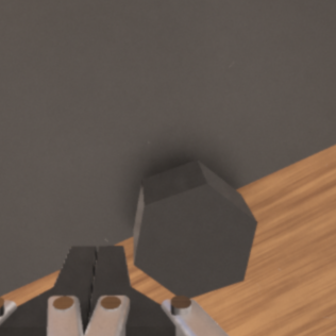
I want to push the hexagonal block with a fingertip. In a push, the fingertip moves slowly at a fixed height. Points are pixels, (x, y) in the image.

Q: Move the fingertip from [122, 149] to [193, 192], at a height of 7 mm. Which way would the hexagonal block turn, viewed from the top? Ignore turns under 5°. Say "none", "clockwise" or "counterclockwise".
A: clockwise
